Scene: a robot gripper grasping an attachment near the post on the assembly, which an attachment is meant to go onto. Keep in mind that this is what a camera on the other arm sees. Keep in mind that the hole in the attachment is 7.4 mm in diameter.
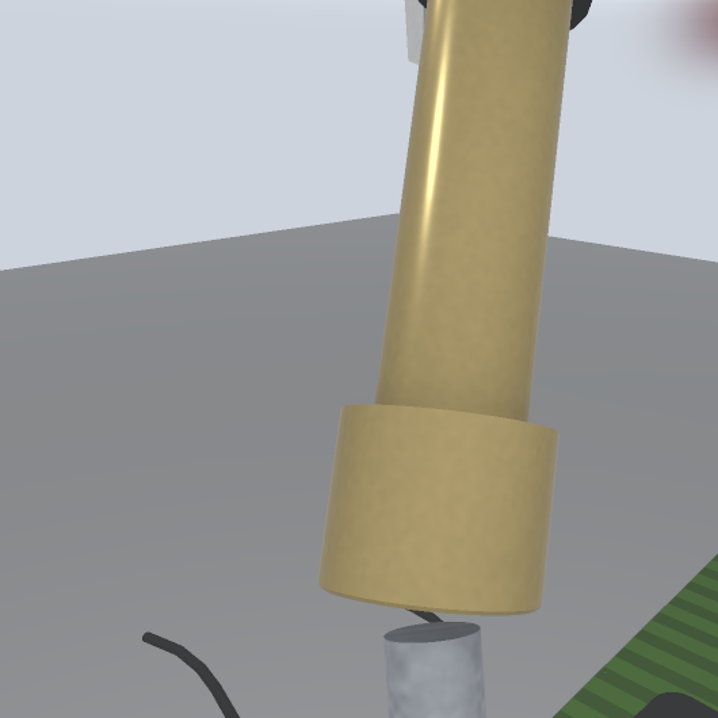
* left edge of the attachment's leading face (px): [317, 584]

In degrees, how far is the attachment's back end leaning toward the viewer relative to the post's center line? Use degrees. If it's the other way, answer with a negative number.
-2
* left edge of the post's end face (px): [383, 636]
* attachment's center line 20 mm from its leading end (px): [462, 320]
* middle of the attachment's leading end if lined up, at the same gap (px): [430, 596]
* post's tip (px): [432, 631]
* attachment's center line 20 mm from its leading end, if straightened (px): [411, 317]
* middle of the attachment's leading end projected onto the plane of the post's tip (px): [432, 631]
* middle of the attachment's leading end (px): [430, 596]

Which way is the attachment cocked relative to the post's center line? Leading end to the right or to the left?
left

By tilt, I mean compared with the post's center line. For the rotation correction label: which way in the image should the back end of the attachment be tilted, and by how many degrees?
Left, 11°
